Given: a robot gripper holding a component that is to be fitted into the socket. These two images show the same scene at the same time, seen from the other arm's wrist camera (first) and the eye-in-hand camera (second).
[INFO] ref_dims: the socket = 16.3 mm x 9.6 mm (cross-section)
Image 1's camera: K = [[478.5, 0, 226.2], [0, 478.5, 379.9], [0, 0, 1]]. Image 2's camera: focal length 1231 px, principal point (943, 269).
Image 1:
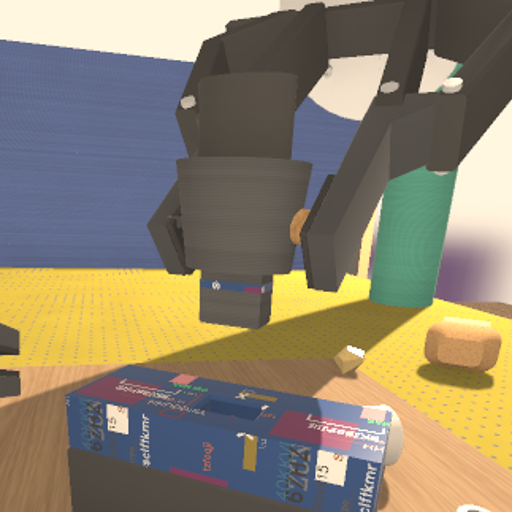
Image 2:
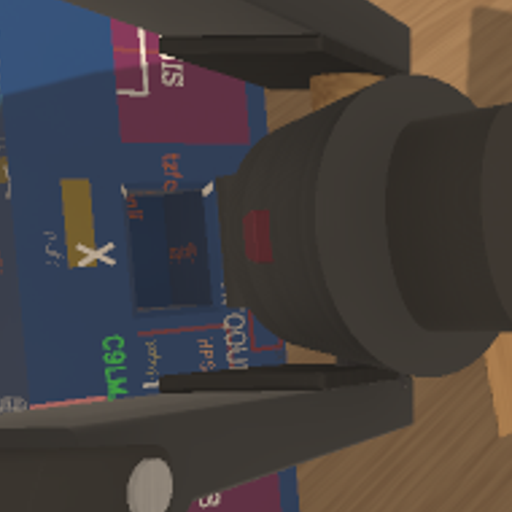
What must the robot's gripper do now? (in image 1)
It's lined up and straight, so push it straight in.
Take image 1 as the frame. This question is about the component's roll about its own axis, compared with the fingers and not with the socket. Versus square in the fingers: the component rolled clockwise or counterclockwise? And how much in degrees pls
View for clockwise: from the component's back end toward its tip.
4° counterclockwise
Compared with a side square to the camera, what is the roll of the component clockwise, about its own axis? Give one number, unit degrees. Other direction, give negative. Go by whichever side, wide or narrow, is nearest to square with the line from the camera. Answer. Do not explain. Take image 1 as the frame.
+21
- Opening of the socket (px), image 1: (231, 407)
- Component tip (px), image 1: (234, 322)
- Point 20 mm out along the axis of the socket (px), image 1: (234, 336)
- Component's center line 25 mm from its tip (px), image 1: (239, 221)
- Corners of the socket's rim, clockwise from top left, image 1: (196, 407), (211, 396), (264, 406), (253, 419)
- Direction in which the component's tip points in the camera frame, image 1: [-0.04, 0.94, 0.33]
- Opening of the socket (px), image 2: (173, 248)
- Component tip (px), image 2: (258, 241)
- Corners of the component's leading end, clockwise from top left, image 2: (215, 180), (289, 180), (298, 298), (226, 305)
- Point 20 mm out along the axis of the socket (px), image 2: (244, 242)
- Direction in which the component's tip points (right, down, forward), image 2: [-0.81, 0.03, 0.59]
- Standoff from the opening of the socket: 23.7 mm
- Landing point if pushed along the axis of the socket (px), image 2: (173, 248)
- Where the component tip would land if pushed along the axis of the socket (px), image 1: (231, 407)
